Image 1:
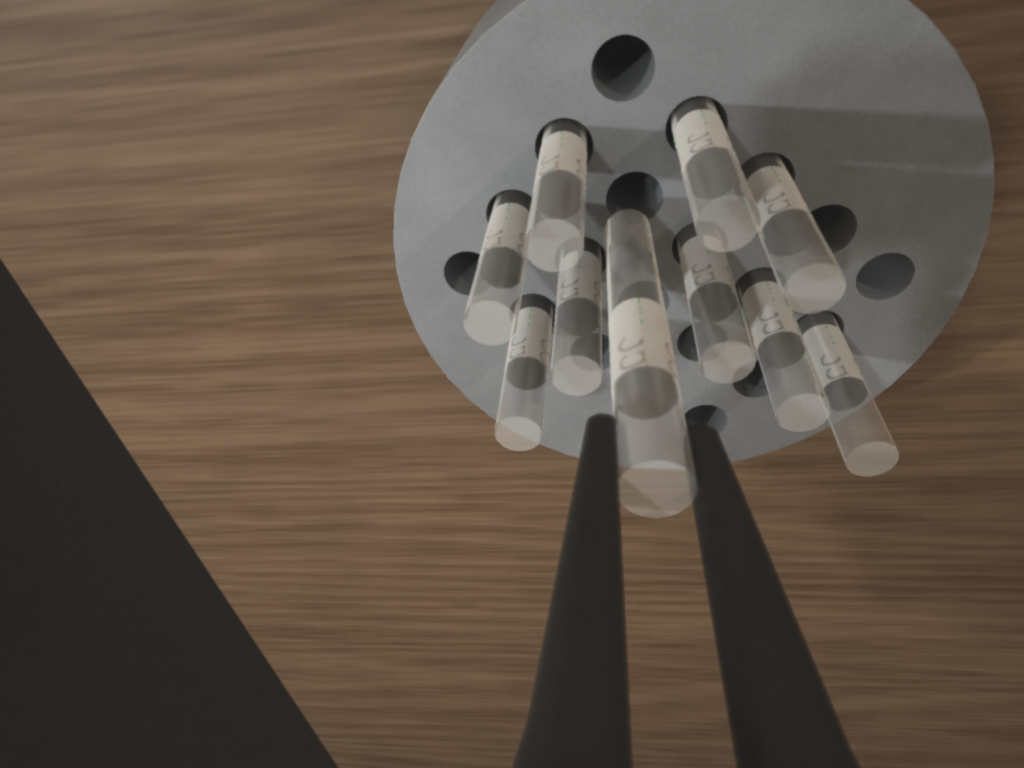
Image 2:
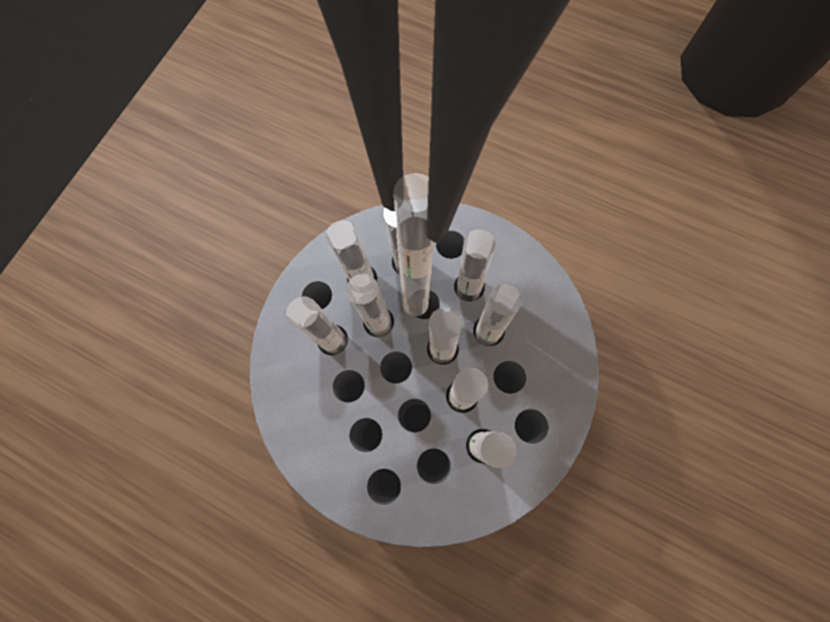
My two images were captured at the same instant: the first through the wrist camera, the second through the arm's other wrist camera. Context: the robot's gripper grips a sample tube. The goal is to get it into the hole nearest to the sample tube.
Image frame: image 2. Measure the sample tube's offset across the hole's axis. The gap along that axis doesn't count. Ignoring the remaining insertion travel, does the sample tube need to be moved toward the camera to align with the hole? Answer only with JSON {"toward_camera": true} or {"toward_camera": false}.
{"toward_camera": false}
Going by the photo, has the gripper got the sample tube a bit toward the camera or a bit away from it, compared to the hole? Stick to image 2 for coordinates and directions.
A bit toward the camera, 2.2 mm.
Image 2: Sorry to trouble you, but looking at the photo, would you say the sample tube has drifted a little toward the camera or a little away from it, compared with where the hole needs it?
toward
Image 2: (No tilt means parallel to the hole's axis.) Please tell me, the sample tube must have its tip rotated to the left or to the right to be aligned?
To the right.
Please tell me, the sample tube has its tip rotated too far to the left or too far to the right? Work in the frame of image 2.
Too far to the left.
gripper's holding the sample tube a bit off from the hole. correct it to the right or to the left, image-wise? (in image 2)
to the right
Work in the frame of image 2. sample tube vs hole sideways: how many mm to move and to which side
4.0 mm, right
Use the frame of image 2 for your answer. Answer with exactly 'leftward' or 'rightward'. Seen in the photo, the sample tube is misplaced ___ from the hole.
leftward
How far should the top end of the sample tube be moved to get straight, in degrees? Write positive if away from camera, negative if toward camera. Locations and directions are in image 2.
-3°
